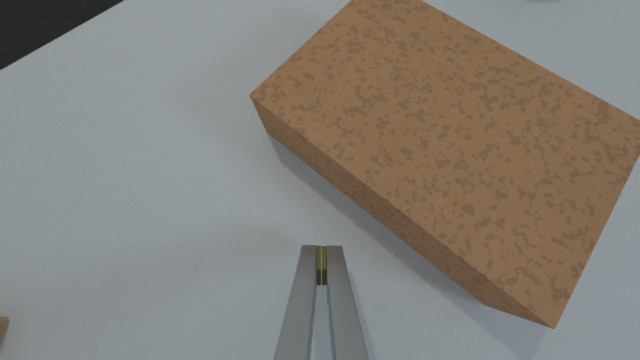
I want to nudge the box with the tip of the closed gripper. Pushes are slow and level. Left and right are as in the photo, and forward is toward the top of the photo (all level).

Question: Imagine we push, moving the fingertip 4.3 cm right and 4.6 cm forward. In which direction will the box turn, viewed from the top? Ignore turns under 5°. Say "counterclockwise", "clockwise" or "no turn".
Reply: no turn

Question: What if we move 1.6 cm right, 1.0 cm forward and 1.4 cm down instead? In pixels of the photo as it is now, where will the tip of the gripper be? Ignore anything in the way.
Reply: (346, 236)

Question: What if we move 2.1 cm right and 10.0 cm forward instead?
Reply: (351, 100)

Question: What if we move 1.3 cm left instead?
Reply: (298, 253)

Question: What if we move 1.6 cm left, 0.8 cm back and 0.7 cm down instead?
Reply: (295, 267)
